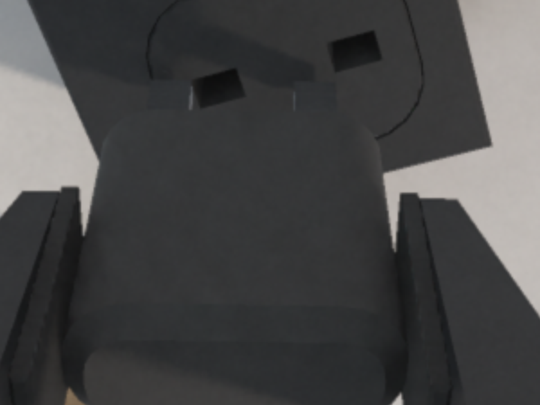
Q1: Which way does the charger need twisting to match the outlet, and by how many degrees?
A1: Counterclockwise, 18°

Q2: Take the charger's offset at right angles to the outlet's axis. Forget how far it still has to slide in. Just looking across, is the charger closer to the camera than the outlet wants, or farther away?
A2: farther away

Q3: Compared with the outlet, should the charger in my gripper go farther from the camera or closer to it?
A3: It should go closer to the camera.

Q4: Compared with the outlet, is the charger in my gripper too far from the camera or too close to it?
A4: It's too far from the camera.

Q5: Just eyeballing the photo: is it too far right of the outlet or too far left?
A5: It's too far left.

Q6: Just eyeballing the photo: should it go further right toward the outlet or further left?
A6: It should go further right.
